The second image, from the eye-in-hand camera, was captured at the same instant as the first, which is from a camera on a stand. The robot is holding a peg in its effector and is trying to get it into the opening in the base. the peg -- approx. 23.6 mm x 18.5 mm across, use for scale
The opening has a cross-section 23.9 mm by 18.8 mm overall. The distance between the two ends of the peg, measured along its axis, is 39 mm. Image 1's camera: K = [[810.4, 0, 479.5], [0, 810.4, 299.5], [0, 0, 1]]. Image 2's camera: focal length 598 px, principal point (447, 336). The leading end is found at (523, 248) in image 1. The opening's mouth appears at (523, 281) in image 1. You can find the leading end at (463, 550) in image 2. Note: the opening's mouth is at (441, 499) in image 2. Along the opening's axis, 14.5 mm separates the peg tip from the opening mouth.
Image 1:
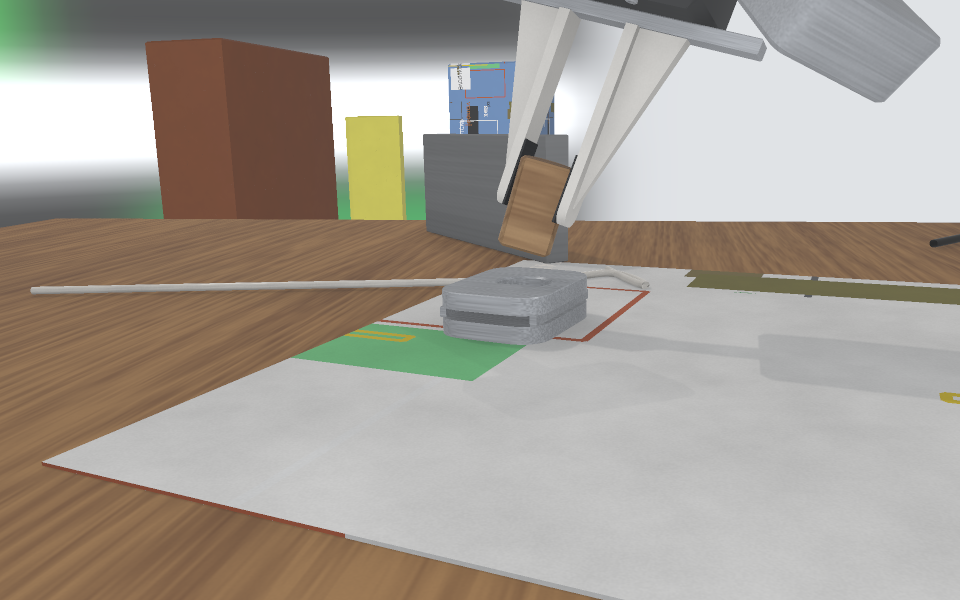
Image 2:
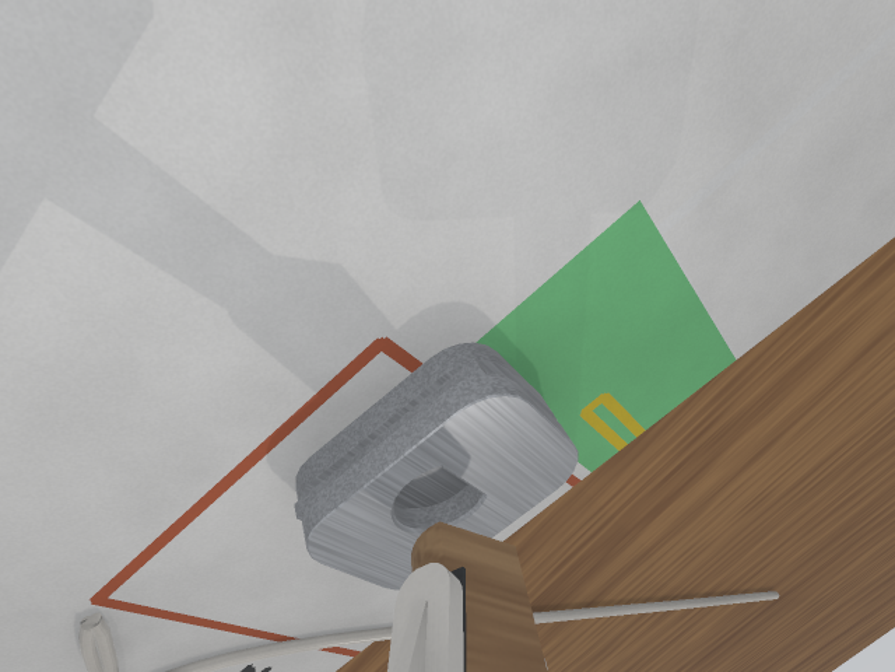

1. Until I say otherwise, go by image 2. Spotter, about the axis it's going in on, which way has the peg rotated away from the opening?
Counterclockwise

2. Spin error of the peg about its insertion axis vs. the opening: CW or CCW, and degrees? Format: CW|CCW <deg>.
CCW 23

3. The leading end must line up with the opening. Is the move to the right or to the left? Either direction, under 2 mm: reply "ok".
ok

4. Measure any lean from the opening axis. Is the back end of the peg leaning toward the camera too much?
Yes

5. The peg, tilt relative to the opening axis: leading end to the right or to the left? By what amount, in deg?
Right, 10°

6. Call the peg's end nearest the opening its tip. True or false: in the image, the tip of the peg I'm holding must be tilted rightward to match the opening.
False
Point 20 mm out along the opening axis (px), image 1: (523, 236)
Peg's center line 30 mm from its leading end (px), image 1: (542, 182)
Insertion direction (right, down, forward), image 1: [0.02, 0.98, 0.22]
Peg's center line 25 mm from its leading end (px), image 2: (479, 653)
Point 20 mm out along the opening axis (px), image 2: (471, 572)
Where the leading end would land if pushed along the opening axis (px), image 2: (442, 499)
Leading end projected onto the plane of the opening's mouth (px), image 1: (523, 281)

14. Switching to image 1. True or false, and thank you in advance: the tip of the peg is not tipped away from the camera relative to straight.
False
